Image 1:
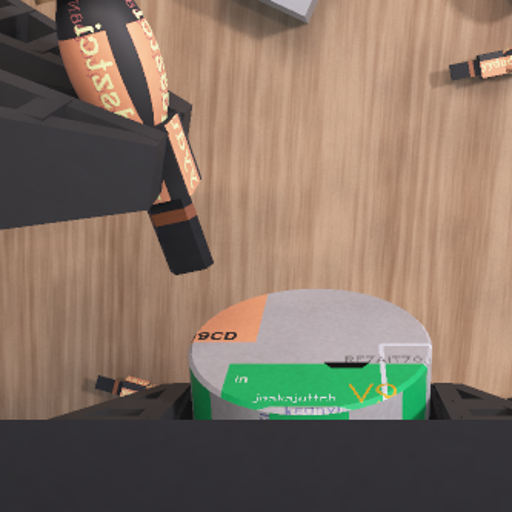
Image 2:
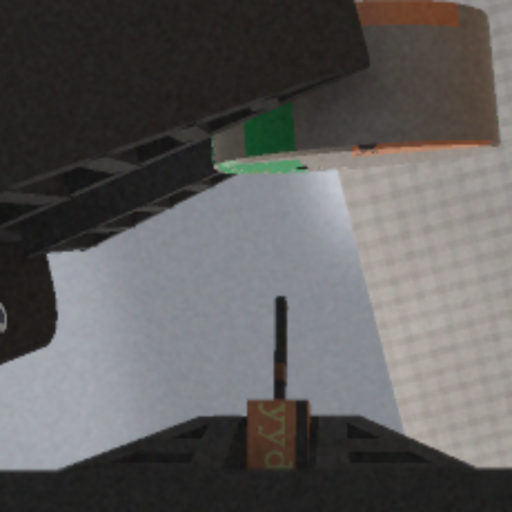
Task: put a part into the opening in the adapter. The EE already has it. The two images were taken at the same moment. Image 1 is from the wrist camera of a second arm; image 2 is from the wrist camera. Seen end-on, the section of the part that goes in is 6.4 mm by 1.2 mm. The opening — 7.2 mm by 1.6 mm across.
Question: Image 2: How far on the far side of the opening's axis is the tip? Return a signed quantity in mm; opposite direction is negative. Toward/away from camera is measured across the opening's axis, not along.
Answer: -21.3
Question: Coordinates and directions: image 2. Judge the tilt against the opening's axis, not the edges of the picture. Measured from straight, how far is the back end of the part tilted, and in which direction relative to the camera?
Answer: 13°, toward the camera
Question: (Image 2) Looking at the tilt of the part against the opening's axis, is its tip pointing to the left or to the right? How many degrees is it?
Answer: 5° right
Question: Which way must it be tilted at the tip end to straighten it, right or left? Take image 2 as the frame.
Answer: left
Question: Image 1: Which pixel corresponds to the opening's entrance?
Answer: (346, 365)
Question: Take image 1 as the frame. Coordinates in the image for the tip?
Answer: (191, 270)
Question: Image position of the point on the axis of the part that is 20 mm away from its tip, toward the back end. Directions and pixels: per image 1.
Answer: (141, 135)
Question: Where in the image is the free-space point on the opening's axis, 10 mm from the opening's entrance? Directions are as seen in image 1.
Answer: (346, 305)
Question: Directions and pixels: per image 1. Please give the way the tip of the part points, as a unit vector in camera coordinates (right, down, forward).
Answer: [0.23, 0.90, 0.38]
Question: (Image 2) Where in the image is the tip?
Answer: (281, 299)
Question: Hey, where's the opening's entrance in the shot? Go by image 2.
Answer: (302, 167)
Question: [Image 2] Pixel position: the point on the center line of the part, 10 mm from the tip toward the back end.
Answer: (280, 386)
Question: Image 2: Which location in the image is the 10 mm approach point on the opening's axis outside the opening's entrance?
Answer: (307, 238)
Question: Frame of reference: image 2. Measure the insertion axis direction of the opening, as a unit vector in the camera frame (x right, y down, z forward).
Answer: [-0.08, -0.99, 0.09]
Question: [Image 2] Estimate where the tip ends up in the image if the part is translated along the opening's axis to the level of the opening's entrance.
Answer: (271, 159)
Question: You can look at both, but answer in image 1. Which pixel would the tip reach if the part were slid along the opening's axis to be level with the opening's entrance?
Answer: (199, 375)
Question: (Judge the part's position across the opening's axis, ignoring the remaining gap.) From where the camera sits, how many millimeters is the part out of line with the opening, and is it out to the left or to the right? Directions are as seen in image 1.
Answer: 21.7 mm, to the left
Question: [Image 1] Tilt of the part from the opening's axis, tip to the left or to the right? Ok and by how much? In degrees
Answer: 14° right
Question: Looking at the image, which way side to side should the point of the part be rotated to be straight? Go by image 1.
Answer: Left
